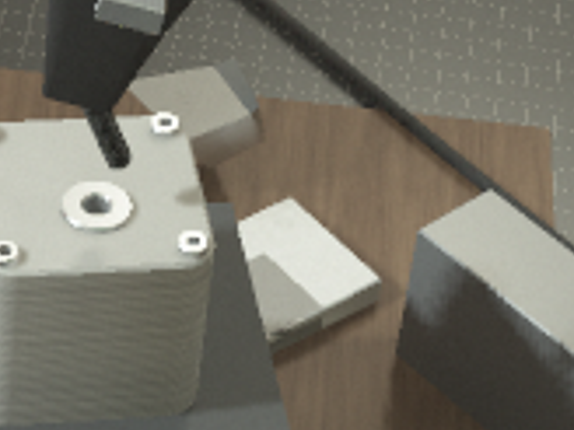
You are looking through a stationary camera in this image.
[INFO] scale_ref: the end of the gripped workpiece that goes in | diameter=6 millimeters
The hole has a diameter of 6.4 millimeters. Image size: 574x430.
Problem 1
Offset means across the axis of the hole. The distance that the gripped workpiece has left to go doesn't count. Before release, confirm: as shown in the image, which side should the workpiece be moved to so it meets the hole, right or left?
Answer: Left
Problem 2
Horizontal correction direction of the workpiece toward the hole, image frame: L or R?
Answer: L
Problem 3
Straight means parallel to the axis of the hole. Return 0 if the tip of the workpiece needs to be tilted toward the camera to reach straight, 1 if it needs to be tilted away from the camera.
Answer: 0
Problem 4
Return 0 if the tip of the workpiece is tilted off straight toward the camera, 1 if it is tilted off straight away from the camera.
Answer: 1
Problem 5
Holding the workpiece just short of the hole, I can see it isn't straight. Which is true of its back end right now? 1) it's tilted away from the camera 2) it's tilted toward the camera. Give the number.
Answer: 2
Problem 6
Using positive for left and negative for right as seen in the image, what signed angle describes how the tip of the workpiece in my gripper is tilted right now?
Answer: -20.2°
